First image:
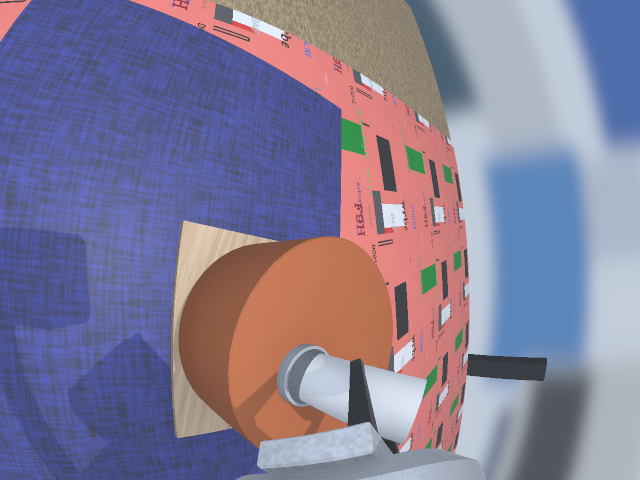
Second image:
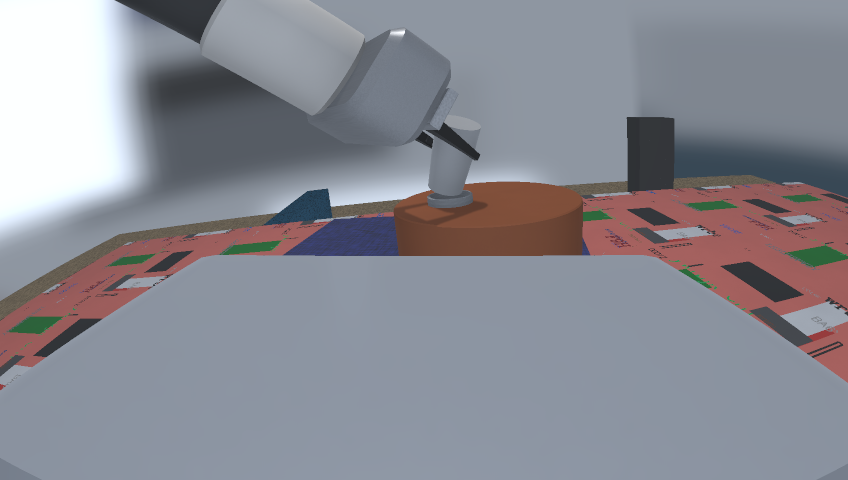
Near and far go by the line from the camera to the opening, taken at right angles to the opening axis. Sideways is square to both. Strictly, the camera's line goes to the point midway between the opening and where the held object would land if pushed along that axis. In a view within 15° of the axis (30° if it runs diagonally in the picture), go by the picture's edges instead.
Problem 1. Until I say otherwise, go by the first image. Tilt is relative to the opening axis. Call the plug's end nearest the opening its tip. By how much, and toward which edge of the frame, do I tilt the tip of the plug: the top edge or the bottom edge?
2° toward the bottom edge
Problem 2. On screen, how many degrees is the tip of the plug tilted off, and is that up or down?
2°, up
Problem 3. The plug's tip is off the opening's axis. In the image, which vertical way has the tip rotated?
Up
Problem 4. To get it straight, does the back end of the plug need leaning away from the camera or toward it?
Toward the camera
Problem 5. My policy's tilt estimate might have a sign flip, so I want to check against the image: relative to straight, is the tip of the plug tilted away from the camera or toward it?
The tip is tilted toward the camera.
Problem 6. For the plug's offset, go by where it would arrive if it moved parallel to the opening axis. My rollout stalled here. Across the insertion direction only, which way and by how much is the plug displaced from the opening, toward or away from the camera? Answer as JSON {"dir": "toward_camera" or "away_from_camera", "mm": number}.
{"dir": "toward_camera", "mm": 3}
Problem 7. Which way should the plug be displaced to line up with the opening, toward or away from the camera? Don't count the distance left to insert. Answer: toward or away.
away
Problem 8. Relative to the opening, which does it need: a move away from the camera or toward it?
away
